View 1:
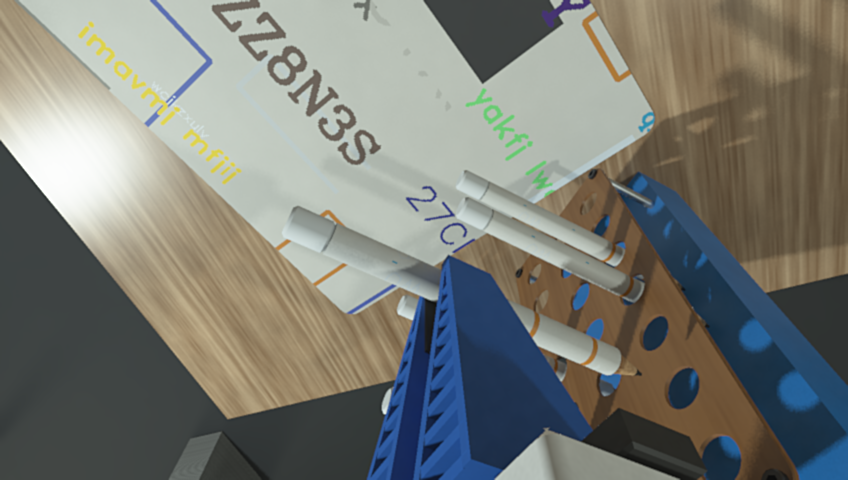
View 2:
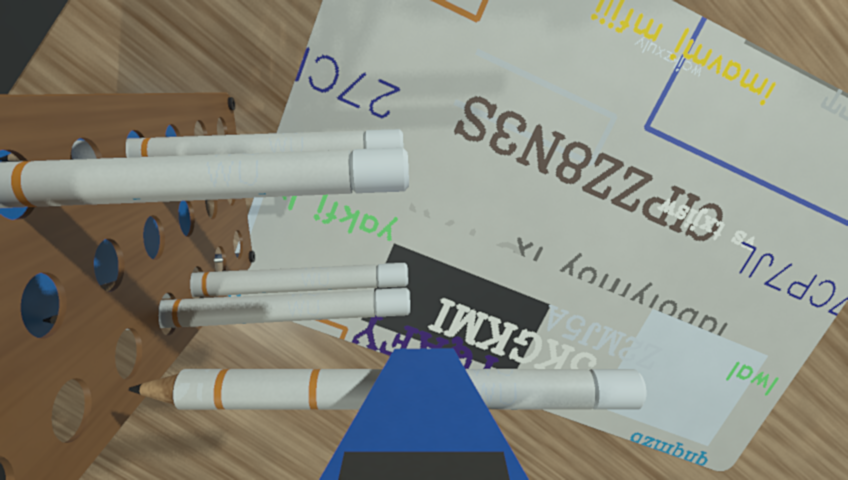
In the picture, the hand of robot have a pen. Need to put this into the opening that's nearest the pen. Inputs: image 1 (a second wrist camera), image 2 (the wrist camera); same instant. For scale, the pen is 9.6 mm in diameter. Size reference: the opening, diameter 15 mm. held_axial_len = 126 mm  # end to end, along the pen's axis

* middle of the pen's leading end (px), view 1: (641,374)
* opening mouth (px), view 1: (681,387)
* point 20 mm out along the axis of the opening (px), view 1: (632,365)
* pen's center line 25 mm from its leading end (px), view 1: (582,348)
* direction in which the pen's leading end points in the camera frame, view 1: [0.88, 0.40, 0.25]
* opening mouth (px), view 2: (72,409)
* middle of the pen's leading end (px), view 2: (129,389)
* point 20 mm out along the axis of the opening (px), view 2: (156,404)
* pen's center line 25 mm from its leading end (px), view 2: (230,389)
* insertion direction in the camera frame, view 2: [-1.00, 0.05, -0.05]
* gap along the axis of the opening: 13 mm
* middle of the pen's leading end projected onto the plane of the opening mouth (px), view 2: (75,392)
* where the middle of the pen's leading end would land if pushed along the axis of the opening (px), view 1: (671,388)
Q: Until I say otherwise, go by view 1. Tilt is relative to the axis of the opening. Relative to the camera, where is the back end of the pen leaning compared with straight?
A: Toward the camera
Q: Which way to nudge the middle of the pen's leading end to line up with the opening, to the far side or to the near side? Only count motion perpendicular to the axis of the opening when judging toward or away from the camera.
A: near side
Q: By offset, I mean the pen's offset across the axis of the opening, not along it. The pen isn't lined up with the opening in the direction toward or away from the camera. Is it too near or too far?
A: Too far
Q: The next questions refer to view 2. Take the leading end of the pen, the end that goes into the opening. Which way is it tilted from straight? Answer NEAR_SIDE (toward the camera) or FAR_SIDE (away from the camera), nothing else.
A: FAR_SIDE
